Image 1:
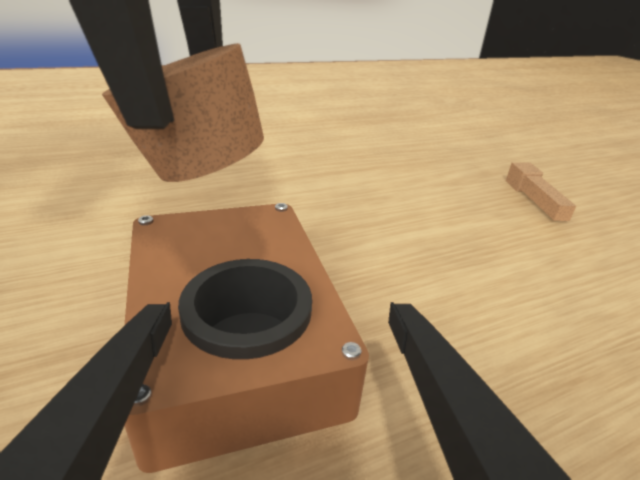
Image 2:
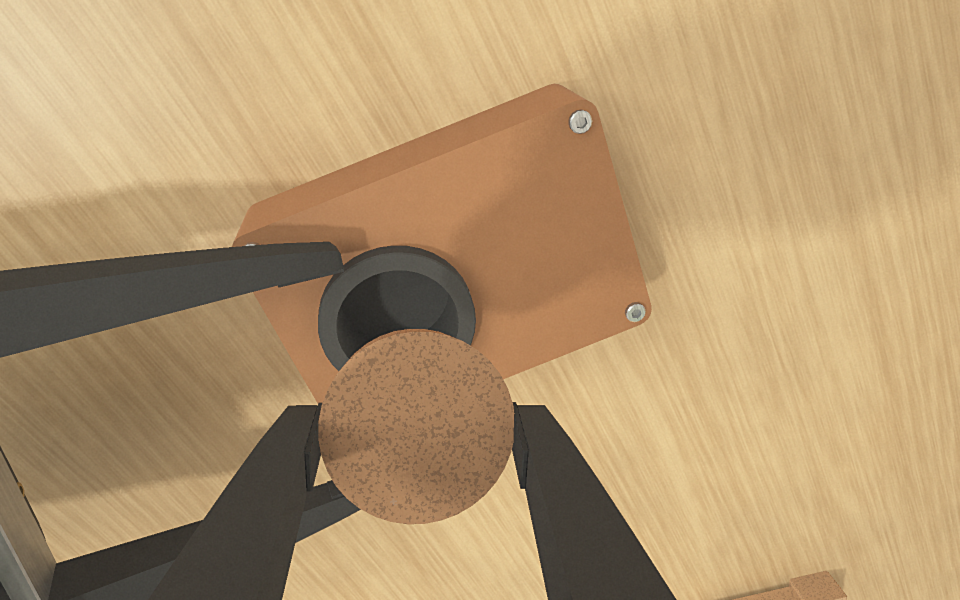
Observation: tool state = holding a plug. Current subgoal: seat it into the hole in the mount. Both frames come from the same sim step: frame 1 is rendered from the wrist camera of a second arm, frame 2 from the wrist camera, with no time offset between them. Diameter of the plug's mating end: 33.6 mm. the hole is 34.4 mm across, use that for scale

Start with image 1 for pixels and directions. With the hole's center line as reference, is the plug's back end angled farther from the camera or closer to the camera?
Farther
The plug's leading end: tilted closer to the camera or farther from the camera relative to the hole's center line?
Closer
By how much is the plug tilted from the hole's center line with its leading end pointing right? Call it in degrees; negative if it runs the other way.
19.5
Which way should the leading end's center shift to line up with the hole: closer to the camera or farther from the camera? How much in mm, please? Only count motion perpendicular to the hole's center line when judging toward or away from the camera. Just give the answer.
Closer, 2 mm
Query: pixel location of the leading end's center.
(212, 155)
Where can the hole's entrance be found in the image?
(246, 296)
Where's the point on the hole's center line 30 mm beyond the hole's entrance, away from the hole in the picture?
(243, 220)
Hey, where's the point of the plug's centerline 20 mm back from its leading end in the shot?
(179, 82)
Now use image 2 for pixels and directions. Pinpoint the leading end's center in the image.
(411, 399)
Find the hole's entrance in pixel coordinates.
(398, 326)
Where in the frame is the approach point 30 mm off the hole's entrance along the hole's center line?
(404, 382)
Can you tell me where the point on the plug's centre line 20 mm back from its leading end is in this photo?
(417, 423)
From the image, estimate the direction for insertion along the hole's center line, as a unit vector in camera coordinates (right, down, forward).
[-0.16, -0.42, 0.89]
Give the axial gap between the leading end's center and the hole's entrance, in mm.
50 mm
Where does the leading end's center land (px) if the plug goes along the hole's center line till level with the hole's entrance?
(398, 300)
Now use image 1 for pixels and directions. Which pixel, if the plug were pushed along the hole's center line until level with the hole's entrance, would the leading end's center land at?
(223, 293)
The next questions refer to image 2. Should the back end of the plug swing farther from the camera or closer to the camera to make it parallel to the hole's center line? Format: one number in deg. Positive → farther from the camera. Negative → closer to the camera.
20.1
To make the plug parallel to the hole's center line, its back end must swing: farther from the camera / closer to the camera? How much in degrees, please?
Farther, 20.1°
